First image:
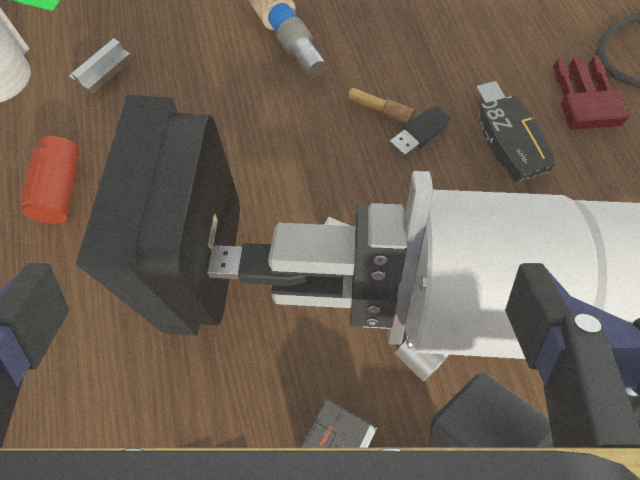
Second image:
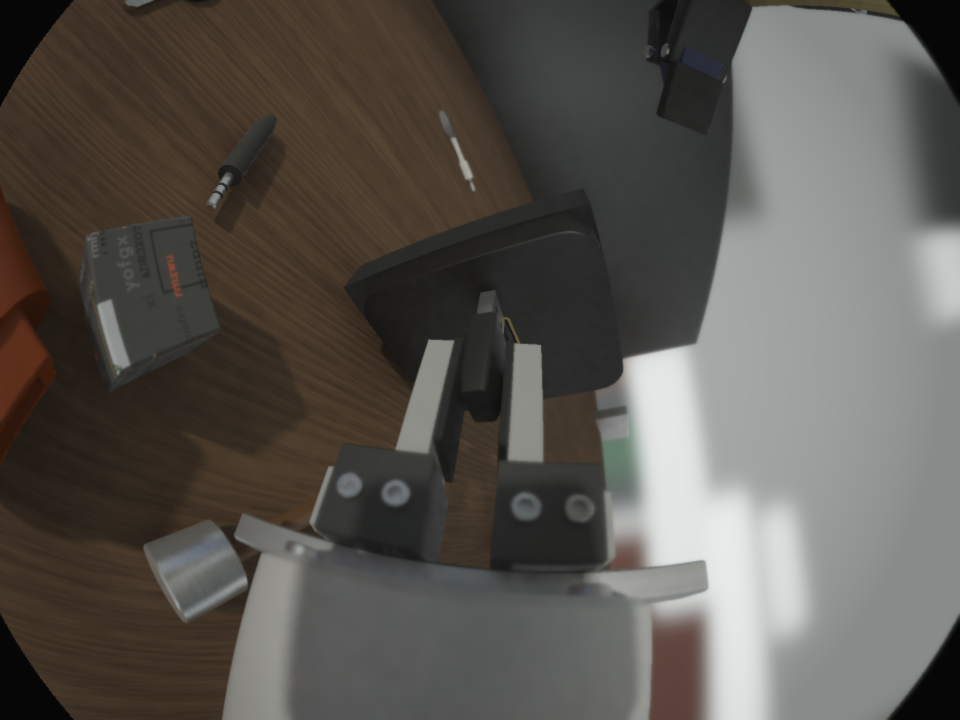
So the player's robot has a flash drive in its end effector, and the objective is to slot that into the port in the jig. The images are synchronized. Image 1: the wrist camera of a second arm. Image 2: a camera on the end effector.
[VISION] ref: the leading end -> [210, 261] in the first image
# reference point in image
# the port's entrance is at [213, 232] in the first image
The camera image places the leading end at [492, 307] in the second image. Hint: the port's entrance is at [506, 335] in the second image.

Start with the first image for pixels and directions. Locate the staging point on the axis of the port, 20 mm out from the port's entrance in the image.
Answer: [263, 235]

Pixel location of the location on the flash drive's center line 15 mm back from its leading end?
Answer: [249, 263]

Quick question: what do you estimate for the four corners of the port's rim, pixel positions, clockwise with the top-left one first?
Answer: [214, 214], [216, 220], [211, 249], [209, 244]

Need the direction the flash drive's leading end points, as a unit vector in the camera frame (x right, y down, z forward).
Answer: [-1.00, -0.05, 0.05]

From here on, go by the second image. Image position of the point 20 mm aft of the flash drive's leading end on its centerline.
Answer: [486, 353]

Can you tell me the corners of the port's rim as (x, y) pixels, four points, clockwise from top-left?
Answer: [491, 322], [506, 318], [519, 348], [505, 351]

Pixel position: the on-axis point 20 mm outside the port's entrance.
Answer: [500, 381]

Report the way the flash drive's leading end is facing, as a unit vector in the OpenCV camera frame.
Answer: [0.11, -0.71, 0.70]

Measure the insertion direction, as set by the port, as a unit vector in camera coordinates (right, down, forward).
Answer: [0.13, -0.70, 0.70]

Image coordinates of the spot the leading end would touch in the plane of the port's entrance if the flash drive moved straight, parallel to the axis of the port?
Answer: [493, 304]

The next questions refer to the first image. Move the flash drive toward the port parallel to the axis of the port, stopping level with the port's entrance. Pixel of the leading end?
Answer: [207, 261]

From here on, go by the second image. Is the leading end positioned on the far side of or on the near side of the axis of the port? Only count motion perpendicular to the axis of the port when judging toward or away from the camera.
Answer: near side

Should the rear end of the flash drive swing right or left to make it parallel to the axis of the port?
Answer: left

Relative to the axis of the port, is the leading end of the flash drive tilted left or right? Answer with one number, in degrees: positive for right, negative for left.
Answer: -2

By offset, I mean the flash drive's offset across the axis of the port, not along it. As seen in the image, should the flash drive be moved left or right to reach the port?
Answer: Right

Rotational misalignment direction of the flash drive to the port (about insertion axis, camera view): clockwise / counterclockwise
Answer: clockwise

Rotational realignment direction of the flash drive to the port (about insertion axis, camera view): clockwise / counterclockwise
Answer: counterclockwise

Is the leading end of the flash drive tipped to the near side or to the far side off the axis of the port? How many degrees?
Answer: 0 degrees

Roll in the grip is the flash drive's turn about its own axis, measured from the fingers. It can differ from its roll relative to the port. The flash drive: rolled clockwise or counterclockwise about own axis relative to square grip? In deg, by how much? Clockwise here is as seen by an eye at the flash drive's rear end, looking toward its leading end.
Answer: 14 degrees counterclockwise
